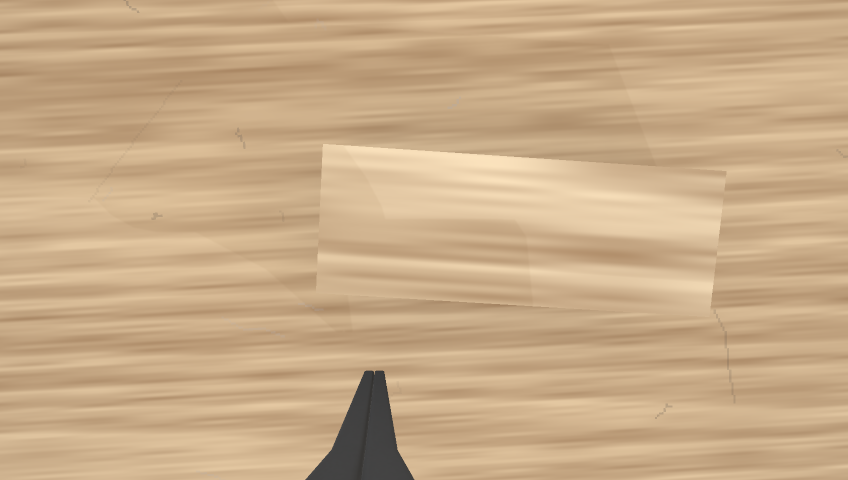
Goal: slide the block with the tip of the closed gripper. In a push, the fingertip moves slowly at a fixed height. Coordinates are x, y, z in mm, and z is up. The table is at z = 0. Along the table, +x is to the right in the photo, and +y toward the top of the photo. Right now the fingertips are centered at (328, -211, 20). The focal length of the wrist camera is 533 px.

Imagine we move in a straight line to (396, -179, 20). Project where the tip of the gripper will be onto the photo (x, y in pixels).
(645, 269)

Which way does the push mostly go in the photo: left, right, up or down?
right

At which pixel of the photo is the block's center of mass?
(507, 227)

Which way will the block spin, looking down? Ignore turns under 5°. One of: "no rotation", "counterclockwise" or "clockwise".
counterclockwise
